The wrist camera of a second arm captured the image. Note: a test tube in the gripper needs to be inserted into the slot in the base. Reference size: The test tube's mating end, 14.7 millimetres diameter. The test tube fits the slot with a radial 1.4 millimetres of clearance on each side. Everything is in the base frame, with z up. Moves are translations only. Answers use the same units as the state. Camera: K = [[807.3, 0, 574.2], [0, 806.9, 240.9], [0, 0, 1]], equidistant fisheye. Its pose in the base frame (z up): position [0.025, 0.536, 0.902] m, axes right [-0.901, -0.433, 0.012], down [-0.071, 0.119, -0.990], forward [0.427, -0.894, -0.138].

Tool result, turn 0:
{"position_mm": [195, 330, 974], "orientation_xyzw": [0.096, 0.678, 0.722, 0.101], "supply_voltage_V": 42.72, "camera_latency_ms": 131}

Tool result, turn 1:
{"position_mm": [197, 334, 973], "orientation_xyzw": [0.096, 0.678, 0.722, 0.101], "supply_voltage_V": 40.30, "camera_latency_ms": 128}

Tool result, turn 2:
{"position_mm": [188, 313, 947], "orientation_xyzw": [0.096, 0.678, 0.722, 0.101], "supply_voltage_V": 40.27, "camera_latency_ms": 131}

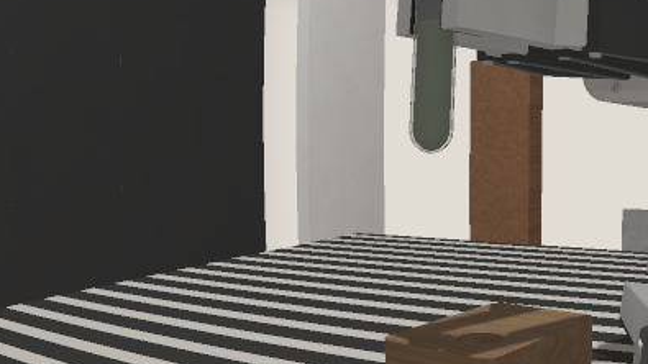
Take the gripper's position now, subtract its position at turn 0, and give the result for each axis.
[-7, -17, -27]
